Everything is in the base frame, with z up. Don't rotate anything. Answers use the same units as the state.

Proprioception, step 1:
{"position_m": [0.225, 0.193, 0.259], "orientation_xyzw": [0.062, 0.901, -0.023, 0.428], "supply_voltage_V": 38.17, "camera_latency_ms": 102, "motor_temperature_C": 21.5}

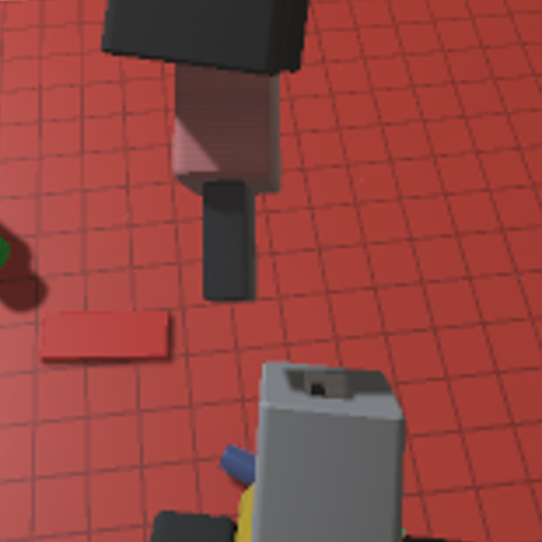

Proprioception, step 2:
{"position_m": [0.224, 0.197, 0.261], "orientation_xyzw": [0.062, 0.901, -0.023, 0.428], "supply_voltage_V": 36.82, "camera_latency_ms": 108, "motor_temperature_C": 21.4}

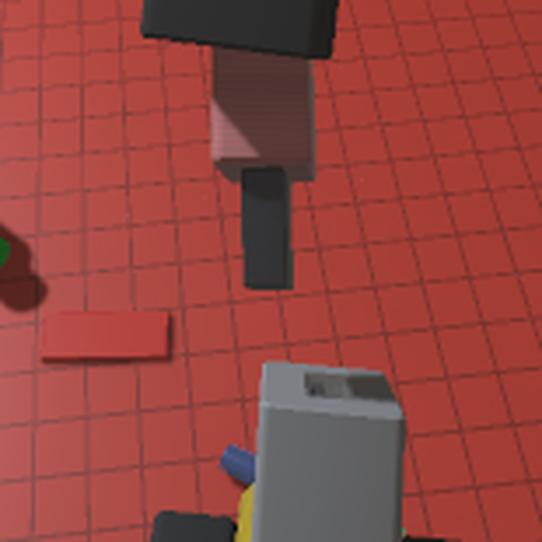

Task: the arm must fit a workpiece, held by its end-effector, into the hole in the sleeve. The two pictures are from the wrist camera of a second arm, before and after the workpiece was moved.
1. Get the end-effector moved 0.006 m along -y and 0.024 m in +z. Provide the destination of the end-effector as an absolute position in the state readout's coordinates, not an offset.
[0.224, 0.191, 0.285]
